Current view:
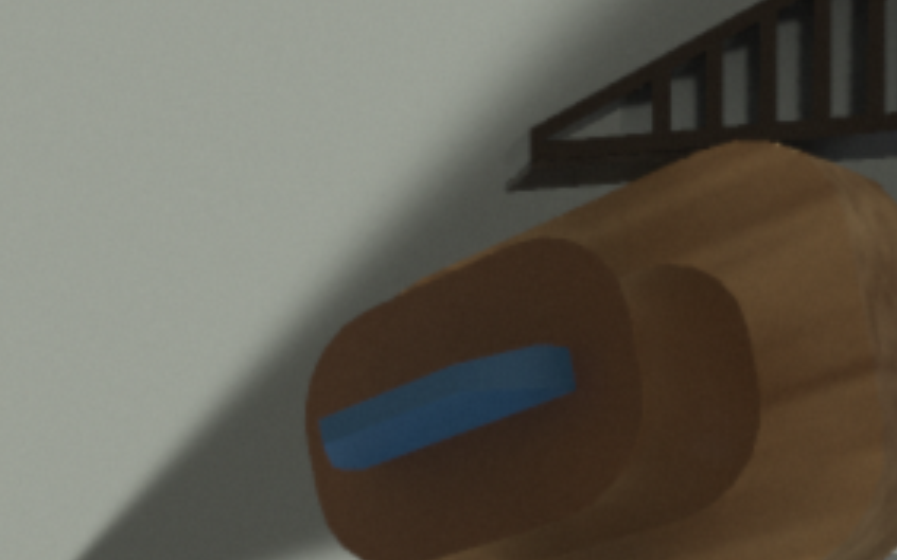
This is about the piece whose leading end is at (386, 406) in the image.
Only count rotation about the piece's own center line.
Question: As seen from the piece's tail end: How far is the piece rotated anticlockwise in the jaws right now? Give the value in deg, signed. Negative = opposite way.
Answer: -10
